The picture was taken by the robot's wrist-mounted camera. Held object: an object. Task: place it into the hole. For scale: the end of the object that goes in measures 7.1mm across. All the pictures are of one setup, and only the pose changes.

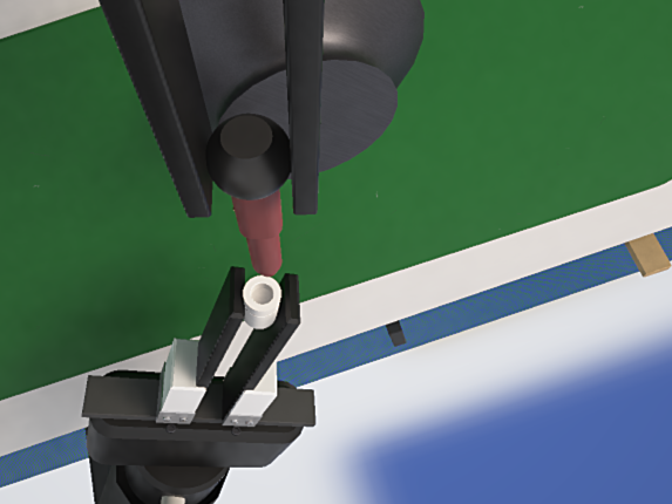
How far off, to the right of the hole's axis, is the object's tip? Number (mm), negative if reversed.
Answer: 1
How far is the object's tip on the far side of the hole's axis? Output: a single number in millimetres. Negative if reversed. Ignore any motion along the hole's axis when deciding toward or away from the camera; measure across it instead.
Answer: 2
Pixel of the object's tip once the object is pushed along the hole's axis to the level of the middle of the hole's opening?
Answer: (264, 288)

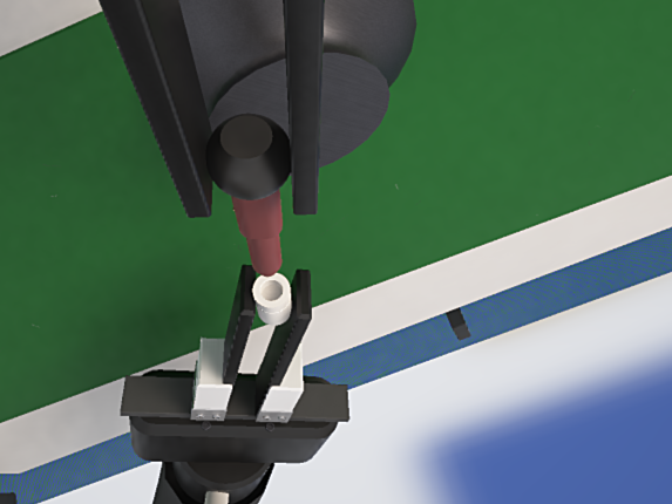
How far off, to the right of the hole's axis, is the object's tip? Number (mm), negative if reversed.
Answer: 0
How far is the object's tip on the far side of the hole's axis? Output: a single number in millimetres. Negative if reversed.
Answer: 0
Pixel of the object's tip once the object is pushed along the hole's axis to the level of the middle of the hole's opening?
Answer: (271, 289)
